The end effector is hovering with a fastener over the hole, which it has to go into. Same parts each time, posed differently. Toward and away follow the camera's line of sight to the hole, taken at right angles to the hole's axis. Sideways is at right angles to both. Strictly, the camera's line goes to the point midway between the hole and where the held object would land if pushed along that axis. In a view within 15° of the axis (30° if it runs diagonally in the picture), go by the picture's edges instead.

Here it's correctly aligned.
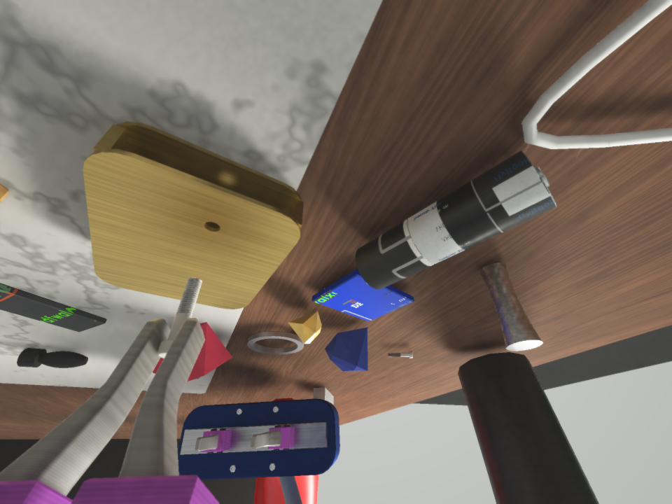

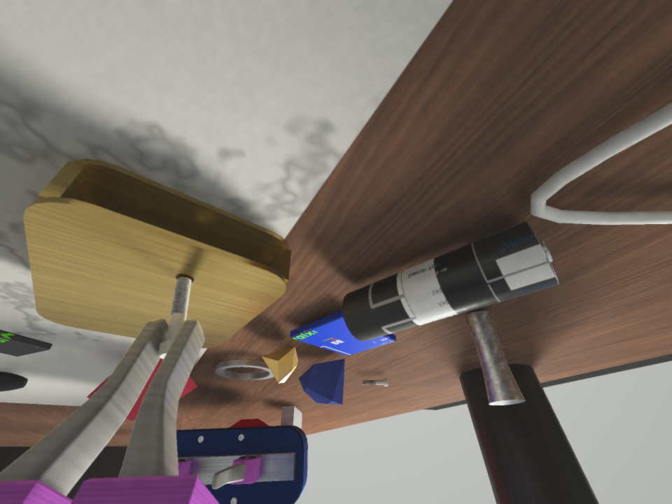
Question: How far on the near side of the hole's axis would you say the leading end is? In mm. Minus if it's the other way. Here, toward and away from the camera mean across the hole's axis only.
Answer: -0.1
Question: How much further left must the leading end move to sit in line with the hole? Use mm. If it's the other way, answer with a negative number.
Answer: 0.0
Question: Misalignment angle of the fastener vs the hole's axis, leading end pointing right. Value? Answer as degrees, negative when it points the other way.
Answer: -8
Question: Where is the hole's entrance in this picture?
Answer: (184, 278)
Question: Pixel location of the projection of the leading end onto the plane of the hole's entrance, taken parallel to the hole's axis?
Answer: (184, 278)
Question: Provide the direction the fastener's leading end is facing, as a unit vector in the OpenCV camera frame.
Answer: [-0.18, -0.80, 0.57]

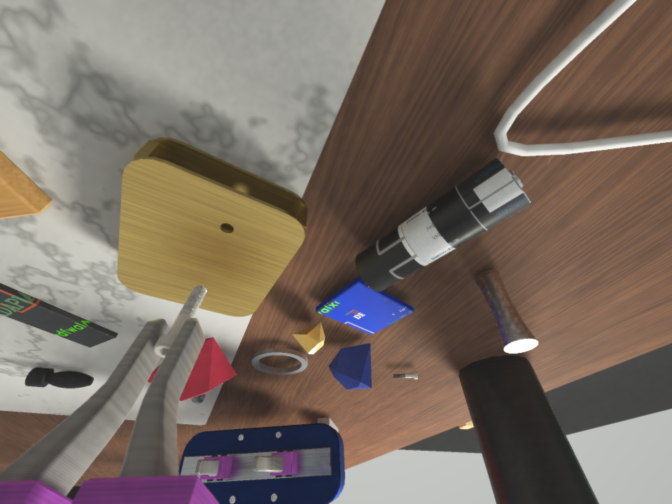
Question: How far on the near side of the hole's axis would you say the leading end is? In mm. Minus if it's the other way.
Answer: +1.5
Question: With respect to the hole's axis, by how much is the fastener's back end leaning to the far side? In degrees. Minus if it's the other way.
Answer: -9
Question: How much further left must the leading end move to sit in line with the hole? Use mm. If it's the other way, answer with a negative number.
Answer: -0.9
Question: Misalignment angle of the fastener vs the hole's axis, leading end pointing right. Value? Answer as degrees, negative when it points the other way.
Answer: +5
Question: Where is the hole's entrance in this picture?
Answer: (226, 228)
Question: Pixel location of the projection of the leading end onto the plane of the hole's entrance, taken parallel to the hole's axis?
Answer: (225, 224)
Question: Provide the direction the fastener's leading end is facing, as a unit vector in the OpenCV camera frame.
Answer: [-0.02, -0.59, 0.81]

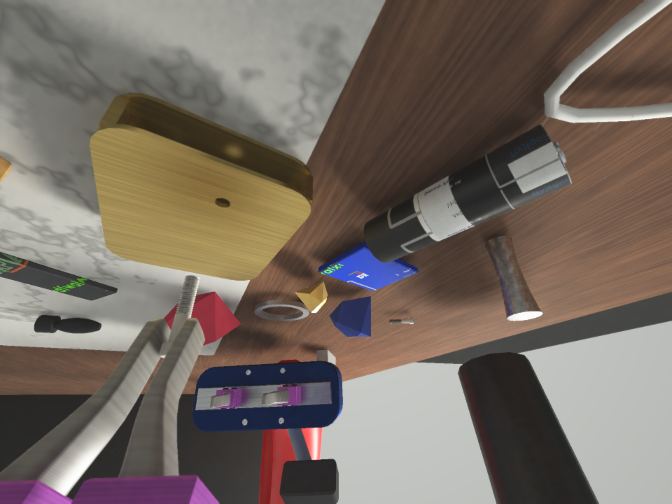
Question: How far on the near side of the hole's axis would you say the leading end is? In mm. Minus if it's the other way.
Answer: -2.2
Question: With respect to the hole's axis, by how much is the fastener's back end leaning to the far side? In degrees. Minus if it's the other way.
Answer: 0
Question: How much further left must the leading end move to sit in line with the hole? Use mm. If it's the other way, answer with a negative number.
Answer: -3.3
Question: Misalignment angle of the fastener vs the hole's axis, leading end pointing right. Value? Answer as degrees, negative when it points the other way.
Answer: 0
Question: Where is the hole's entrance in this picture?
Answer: (222, 202)
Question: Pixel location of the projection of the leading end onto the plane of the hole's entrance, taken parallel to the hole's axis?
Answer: (211, 203)
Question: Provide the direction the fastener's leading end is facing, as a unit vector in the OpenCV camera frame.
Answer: [-0.03, -0.87, 0.50]

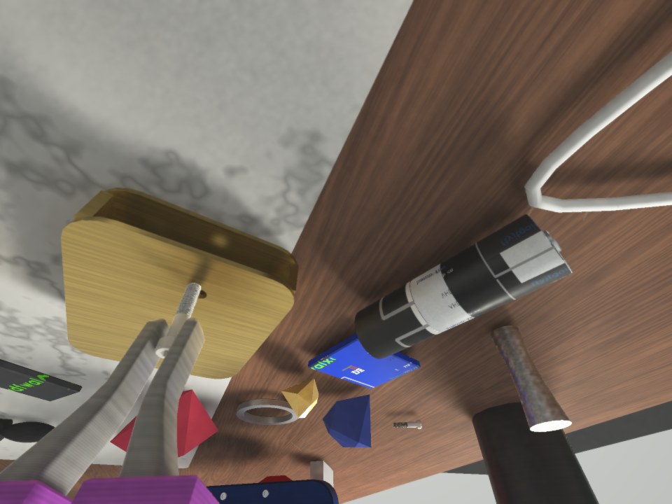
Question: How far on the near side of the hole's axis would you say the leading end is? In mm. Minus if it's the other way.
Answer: +3.4
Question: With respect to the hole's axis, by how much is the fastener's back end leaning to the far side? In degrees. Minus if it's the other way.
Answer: -4
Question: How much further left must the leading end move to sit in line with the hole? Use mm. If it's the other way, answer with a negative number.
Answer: -1.8
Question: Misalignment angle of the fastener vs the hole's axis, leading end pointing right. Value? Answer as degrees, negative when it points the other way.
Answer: -2
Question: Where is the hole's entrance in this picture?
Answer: (198, 293)
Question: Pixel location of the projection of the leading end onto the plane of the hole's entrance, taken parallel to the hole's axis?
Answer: (194, 285)
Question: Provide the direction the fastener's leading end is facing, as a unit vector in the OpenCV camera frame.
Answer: [-0.09, -0.66, 0.75]
